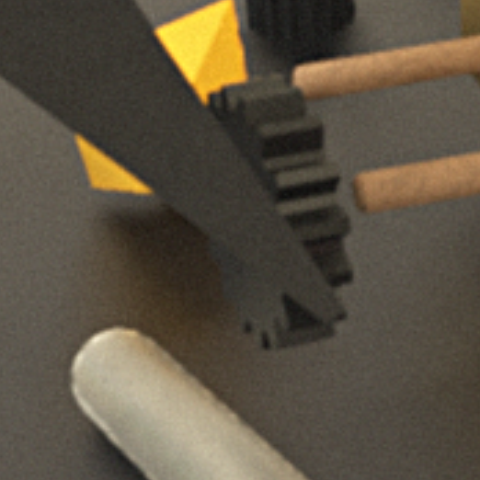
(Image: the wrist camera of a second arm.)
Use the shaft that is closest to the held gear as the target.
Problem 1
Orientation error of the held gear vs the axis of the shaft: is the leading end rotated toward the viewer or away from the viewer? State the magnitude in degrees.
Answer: away, 11 degrees

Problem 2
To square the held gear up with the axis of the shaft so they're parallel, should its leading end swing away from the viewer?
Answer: no

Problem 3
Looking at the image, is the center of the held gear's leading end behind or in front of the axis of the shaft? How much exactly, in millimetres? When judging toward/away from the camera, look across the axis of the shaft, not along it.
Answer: Unclear from this view: somewhere between 6.0 mm in front and 6.0 mm behind. I'd look again from closer, or from another side.

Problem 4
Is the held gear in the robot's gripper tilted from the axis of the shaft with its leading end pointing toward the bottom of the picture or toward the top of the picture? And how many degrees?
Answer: up, 1 degree

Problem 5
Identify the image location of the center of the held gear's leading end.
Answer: (298, 208)

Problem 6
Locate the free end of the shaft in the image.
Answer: (356, 195)

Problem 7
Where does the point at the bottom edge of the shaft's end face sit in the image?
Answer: (358, 210)

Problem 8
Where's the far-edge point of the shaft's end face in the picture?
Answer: (353, 195)

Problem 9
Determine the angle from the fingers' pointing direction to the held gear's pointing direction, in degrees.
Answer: 54 degrees

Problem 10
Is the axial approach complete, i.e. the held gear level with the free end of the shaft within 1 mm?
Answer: no

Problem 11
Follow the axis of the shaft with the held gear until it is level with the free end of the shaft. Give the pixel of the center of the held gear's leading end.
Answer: (357, 197)
